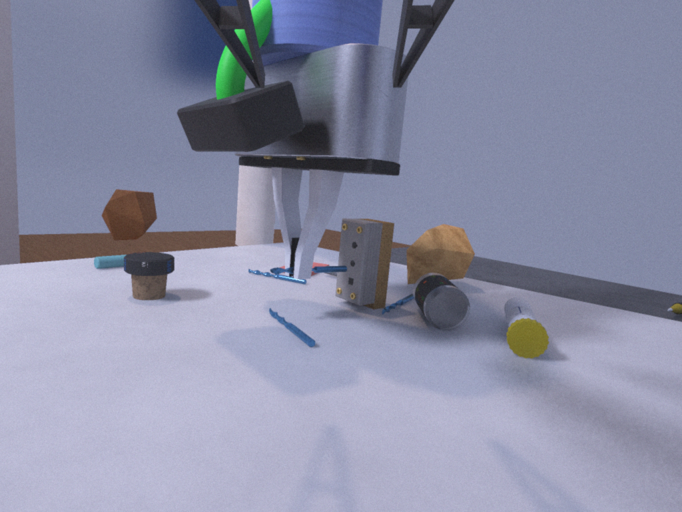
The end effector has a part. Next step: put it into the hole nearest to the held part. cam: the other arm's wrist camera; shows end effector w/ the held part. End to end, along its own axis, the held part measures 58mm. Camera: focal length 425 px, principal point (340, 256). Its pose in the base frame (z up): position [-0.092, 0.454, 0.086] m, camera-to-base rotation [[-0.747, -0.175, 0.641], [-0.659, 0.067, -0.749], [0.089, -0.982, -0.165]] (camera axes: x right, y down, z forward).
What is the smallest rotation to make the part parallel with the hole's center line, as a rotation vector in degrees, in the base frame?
[-2, 0, 1]
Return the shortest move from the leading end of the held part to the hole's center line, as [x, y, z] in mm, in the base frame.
[0.7, -0.1, 3.2]
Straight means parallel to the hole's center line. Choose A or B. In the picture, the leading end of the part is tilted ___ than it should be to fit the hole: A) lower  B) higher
A
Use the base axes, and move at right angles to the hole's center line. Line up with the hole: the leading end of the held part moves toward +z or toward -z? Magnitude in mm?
3 mm +z
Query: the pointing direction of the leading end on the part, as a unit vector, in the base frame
[-0.15, -0.99, -0.03]
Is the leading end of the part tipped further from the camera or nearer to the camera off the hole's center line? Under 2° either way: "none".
none
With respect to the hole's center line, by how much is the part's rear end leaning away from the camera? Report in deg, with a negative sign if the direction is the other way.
1
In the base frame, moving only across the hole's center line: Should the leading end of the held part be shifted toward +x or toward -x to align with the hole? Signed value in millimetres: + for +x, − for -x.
1
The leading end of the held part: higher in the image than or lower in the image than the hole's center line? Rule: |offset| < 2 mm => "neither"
Lower
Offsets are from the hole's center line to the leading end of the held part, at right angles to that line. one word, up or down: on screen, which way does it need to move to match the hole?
up
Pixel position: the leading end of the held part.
(345, 268)
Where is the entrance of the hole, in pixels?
(352, 263)
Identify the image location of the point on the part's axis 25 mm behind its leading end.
(316, 269)
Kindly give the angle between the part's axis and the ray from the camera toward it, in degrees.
49
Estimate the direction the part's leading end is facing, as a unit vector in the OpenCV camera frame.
[0.76, -0.01, 0.65]
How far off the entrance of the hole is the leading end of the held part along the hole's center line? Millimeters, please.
7 mm
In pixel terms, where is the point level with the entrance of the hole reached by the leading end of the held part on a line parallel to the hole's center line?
(352, 268)
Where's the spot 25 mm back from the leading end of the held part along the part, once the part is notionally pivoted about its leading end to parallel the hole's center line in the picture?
(316, 271)
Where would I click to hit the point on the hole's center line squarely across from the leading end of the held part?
(345, 263)
